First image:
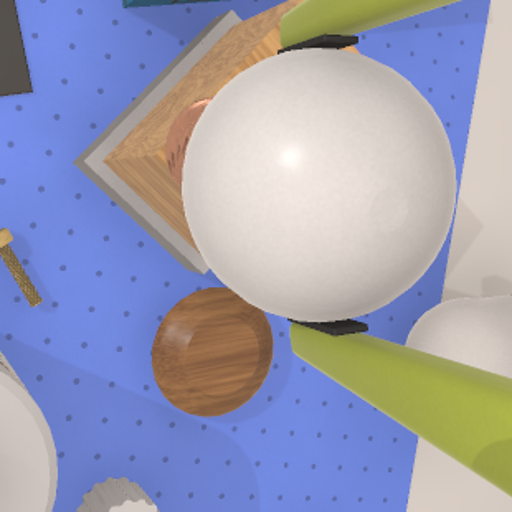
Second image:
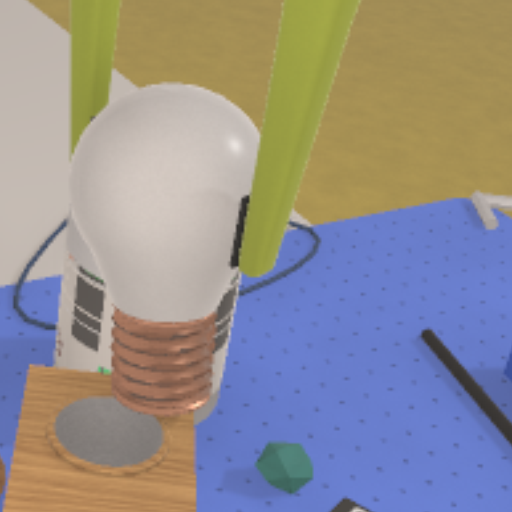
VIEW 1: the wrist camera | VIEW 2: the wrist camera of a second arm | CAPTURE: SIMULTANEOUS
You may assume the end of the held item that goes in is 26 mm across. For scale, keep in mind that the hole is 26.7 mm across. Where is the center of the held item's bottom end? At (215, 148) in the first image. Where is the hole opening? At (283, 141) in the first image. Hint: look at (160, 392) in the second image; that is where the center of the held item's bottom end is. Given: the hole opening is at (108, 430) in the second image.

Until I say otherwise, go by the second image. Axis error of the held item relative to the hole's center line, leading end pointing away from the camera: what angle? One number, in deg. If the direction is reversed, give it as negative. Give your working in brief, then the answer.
Leading end at (160, 392)
50 mm back along its center line: (169, 208)
If it were straight, that would be at (187, 221)
The difference has a component of 12.9 px away from the camera
At about 1.98 px/mm, that's 12.9 / 1.98 = 6.5 mm
Its back end leans asin(6.5 / 50) = 7° that way, so its leading end points towards the camera
Answer: -7
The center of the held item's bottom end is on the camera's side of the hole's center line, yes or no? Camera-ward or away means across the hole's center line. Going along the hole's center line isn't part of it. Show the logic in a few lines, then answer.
The second image: leading end at (160, 392), hole at (108, 430)
The first image: leading end at (215, 148), hole at (283, 141)
Let g be the gap along the axis, d the offset away from the second image's camera, and s the offset to the right in the second image
s ≈ 11.3 mm
In the second image it looks 11.2 mm out along the axis: 0.78 g + 0.62 d - 0.02 s = 11.2
In the first image it looks -16.4 mm out along the axis: 0.44 g - 0.72 d - 0.53 s = -16.4
Solving: g = 2.1 mm, d = 15.8 mm
Answer: no
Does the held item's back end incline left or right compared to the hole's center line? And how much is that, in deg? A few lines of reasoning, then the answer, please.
Leading end at (160, 392)
50 mm back along its center line: (169, 208)
If it were straight, that would be at (187, 221)
The difference has a component of 19.5 px left
At about 4.29 px/mm, that's 19.5 / 4.29 = 4.5 mm
Its back end leans asin(4.5 / 50) = 5° that way, so its leading end points right
Answer: left, 5 degrees
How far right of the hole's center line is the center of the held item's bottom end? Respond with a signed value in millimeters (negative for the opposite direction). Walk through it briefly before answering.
Leading end at (160, 392), hole at (108, 430)
Gap along the axis ≈ 2.0 mm
Pushed straight in, it lands at (159, 399)
Its miss has a component of 45.8 px right
Scale that way ≈ 4.04 px/mm
Offset = 45.8 / 4.04 = 11.3 mm
Answer: 11.3
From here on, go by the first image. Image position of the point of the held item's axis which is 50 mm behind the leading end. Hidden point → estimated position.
(305, 180)
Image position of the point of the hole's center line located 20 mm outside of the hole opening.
(321, 137)
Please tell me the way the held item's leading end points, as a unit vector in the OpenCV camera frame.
[-0.44, -0.16, 0.89]
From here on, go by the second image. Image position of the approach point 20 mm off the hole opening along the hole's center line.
(117, 363)
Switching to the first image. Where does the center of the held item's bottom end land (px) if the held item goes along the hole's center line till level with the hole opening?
(212, 149)
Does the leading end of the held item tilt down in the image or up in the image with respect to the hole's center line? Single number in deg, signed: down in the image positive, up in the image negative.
-9
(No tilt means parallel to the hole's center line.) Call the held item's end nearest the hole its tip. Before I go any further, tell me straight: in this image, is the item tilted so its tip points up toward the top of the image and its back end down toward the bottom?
Yes
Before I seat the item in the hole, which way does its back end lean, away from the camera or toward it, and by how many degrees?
Toward the camera, by 3 degrees.
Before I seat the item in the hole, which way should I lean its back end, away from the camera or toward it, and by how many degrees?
Away from the camera, by 3 degrees.
